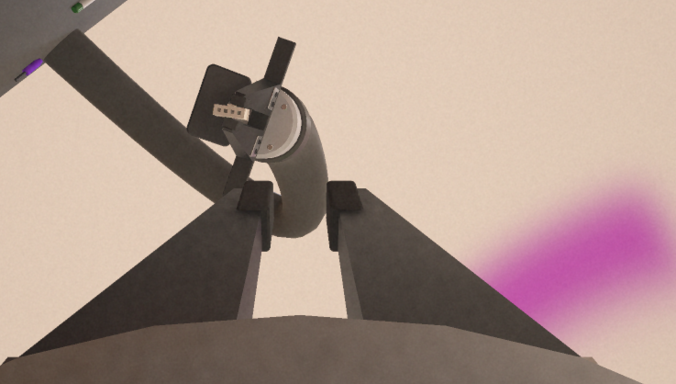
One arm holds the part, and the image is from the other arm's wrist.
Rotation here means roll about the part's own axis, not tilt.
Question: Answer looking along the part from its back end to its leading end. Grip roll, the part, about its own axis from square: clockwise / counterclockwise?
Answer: clockwise
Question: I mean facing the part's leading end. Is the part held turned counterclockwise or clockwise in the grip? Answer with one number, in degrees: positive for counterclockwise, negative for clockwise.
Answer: 12
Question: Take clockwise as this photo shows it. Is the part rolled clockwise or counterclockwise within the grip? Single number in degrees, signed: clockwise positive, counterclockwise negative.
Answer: -12
